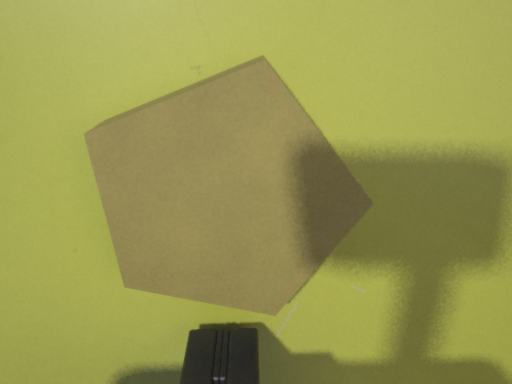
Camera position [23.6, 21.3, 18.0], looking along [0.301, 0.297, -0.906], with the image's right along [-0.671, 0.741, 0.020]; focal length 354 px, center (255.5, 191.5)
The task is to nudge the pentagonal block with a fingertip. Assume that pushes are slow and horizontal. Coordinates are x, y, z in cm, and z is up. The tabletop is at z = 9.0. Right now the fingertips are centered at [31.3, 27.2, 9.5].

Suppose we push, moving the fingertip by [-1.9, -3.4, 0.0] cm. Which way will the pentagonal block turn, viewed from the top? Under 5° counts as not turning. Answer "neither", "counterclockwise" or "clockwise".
clockwise
